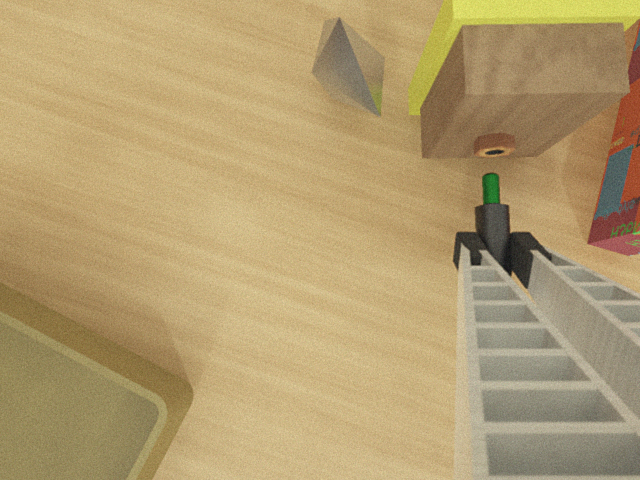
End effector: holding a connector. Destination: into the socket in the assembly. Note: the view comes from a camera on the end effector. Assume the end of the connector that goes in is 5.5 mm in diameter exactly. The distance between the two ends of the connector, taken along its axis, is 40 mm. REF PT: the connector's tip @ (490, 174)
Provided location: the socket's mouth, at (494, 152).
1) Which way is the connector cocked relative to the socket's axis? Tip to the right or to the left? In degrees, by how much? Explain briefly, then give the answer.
Tip at (490, 174)
20 mm back along its center line: (492, 233)
If it were straight, that would be at (493, 233)
The difference has a component of 0.9 px to the left
At about 3.22 px/mm, that's 0.9 / 3.22 = 0.3 mm
Its back end leans asin(0.3 / 20) = 1° that way, so its tip points to the right
Answer: Right, 1°

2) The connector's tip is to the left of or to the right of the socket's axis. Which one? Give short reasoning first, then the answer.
Tip at (490, 174), socket at (494, 152)
Gap along the axis ≈ 6.0 mm
Pushed straight in, it lands at (489, 156)
Its miss has a component of 5.4 px to the left
Scale that way ≈ 3.22 px/mm
Offset = 5.4 / 3.22 = 1.7 mm
Answer: Left

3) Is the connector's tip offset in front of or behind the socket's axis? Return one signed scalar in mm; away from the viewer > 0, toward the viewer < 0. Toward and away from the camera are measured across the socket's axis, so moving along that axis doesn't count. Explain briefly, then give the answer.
Tip at (490, 174), socket at (494, 152)
Gap along the axis ≈ 6.0 mm
Pushed straight in, it lands at (489, 156)
Its miss has a component of 3.6 px away from the viewer
Scale that way ≈ 0.82 px/mm
Offset = 3.6 / 0.82 = 4.4 mm
Answer: 4.4

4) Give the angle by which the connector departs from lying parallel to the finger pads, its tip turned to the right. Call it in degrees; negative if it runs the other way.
0
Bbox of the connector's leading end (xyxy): [484, 172, 496, 175]
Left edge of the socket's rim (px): (484, 153)
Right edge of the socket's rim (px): (504, 151)
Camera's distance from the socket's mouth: 18.3 cm
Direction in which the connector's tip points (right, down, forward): [0.00, -0.99, 0.13]
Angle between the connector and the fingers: 59°
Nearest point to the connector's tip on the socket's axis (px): (495, 170)
